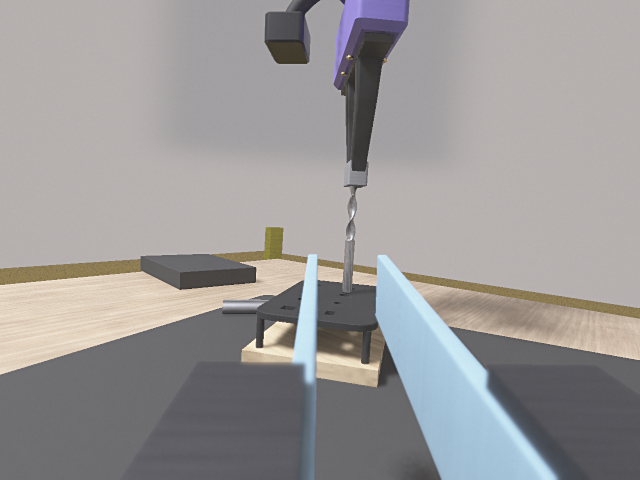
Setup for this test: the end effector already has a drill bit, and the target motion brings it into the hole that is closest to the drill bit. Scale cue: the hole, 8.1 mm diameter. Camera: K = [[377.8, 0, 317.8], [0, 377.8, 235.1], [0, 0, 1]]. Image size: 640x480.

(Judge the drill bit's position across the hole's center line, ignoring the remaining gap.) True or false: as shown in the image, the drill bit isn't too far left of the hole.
True
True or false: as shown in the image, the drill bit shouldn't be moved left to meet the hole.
False
